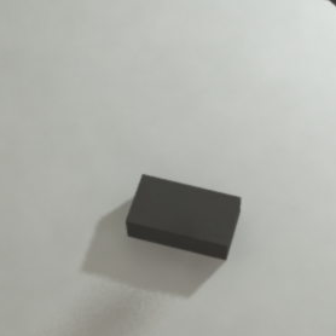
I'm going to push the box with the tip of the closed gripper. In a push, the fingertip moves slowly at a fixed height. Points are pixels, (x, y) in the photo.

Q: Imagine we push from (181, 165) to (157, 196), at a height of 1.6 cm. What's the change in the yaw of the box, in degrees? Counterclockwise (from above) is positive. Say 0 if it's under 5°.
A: 31
